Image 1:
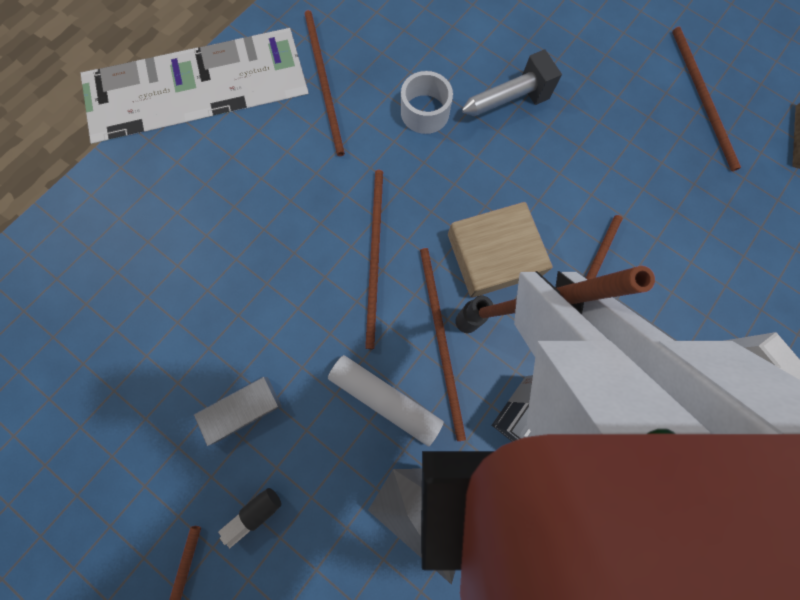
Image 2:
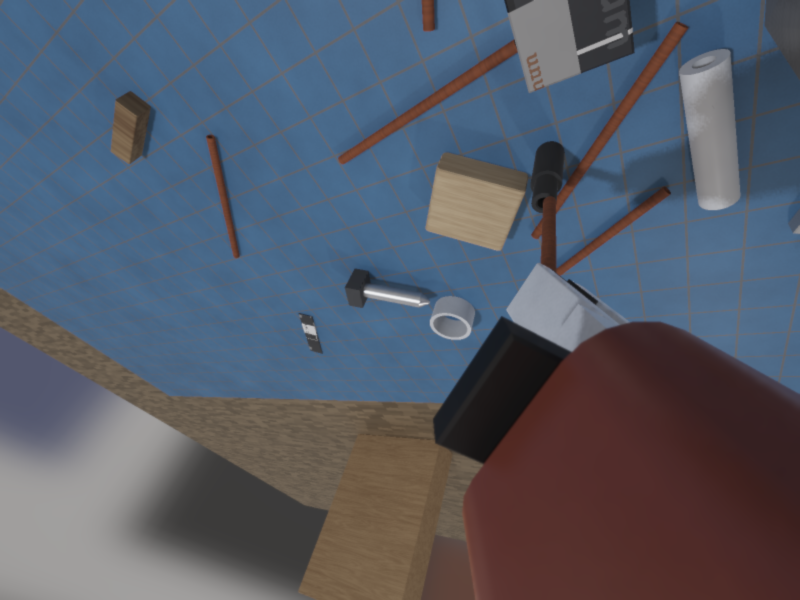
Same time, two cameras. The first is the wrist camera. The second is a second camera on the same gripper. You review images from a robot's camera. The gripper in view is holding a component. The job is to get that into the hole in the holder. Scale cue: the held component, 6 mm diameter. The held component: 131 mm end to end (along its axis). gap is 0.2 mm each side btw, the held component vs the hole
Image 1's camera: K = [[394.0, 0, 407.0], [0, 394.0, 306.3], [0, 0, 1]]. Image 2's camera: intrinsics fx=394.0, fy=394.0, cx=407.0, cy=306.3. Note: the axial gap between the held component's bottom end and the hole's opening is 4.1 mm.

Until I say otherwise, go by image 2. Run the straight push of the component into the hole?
Not yet. Swing the component's tail end 2° to the left and 8° further from the camera, pivoting on its tip. Shift the component 3 mm to the left and 4 mm further from the camera. Then push it straight in.

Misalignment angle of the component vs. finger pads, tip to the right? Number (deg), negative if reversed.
4
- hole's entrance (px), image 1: (482, 305)
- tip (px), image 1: (484, 312)
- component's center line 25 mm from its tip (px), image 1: (498, 309)
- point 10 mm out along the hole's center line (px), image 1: (486, 301)
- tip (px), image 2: (549, 202)
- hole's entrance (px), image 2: (543, 203)
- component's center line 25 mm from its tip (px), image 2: (549, 226)
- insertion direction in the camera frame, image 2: [0.28, -0.74, 0.60]
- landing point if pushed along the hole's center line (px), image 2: (550, 197)
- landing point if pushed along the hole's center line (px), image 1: (482, 314)
